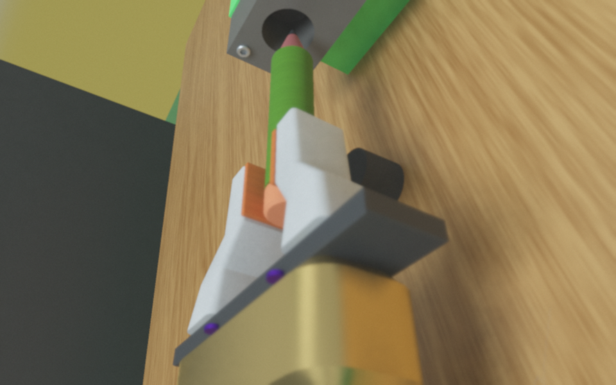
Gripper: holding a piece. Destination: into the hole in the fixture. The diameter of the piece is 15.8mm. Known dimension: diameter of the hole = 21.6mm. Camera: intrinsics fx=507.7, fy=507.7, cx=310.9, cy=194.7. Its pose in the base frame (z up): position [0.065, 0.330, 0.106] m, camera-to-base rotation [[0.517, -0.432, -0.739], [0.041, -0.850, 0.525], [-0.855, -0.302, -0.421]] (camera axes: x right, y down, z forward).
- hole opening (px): [288, 32]
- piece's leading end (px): [292, 31]
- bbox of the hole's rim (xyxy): [261, 8, 314, 53]
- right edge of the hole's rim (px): [314, 33]
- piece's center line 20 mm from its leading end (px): [292, 63]
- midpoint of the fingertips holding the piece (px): [285, 157]
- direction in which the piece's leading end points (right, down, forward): [-0.01, -0.80, 0.61]
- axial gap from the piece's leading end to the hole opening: 2 mm
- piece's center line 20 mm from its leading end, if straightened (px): [292, 63]
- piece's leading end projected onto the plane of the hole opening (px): [292, 27]
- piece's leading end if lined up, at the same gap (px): [288, 35]

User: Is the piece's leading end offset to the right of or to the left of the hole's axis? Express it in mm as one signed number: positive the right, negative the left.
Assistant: 2

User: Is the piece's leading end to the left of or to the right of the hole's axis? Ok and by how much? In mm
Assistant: 2 mm right

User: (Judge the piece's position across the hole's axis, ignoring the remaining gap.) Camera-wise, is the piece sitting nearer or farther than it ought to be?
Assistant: nearer

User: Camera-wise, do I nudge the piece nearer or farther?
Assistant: farther

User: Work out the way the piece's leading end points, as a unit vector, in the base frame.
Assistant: [-0.11, 0.99, 0.00]

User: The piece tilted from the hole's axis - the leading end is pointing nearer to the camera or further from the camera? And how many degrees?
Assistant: 0.1 degrees further

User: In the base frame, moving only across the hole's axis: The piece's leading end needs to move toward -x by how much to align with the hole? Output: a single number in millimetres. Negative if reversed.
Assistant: 3

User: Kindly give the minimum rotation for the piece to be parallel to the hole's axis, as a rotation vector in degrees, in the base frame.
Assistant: [0, 0, 0]
